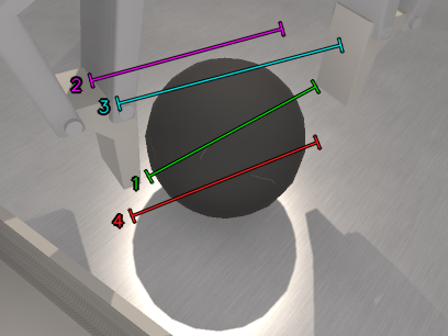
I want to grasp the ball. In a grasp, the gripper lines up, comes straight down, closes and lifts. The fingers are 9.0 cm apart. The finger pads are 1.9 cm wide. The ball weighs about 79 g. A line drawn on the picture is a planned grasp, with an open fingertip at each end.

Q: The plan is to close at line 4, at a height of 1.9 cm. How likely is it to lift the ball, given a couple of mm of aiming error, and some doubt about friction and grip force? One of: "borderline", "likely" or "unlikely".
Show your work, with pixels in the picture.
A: Open fingertips: [132, 216] and [317, 142]
Way in: clear.
The fingers overlap it by 4.4 cm from their tips.
Width at the pads: 6.2 cm
Once gripped, the pads press on it head-on.
Weight: about 79 g
Center of mass: [224, 138], 0.9 cm horizontally from the middle of where it's gripped
The pads can hold that.
Answer: likely
